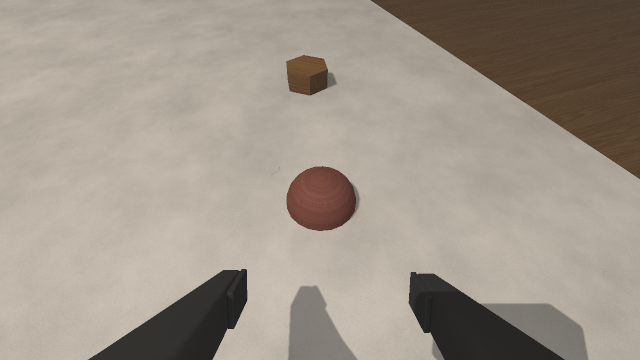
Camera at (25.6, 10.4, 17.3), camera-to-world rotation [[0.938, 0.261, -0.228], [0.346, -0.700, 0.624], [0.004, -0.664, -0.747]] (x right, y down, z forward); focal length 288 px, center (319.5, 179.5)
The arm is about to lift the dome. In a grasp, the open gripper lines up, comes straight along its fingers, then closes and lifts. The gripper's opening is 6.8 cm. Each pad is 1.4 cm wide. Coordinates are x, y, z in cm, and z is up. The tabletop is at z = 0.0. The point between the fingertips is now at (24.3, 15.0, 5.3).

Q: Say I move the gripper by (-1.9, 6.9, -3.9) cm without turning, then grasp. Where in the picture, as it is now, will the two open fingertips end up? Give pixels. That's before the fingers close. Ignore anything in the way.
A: (284, 204) and (383, 206)

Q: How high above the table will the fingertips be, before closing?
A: 1.4 cm

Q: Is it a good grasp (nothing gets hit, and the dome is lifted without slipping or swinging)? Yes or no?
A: No

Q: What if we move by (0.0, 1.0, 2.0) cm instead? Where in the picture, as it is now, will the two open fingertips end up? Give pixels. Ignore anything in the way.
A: (251, 240) and (425, 243)

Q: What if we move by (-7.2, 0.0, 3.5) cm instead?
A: (67, 185) and (242, 187)
